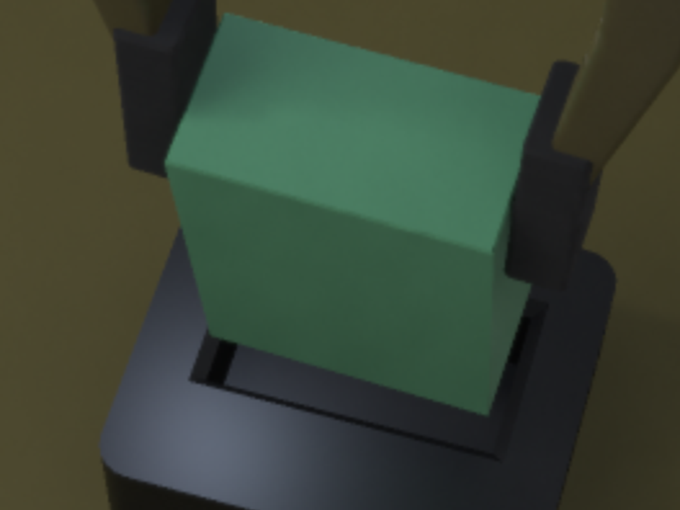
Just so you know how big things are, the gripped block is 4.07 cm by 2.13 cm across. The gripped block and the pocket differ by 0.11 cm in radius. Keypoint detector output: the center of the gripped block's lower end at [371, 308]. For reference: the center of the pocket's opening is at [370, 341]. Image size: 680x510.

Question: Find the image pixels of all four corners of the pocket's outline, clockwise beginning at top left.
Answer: [252, 241], [532, 311], [493, 447], [205, 373]
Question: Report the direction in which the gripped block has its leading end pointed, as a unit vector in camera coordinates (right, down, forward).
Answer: [0.07, 0.32, 0.94]
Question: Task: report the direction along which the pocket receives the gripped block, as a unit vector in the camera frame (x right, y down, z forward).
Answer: [0.00, 0.45, 0.89]
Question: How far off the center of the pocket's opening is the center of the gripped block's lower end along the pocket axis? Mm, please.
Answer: 11 mm
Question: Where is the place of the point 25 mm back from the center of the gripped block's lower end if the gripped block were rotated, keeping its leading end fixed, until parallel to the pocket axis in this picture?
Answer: [377, 208]
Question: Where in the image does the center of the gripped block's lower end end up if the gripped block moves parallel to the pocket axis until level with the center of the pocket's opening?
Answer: [369, 348]
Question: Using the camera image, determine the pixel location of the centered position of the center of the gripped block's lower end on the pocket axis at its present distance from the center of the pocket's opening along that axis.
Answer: [372, 302]
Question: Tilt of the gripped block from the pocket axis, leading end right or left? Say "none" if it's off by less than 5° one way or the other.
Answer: none
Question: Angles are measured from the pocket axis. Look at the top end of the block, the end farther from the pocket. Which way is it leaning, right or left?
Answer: Left
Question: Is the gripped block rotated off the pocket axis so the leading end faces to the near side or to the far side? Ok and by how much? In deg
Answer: 8° to the far side
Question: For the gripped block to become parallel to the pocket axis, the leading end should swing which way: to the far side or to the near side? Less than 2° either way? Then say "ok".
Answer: Near side
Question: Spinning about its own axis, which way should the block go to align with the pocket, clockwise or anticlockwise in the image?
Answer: It should go anticlockwise.
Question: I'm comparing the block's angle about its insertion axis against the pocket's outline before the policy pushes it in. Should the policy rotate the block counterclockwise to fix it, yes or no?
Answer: Yes.
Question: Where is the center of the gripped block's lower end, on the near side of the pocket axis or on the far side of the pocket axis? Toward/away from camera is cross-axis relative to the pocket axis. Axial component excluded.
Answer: Near side
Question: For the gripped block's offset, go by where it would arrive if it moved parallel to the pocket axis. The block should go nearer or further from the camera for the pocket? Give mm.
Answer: Further, 1 mm.
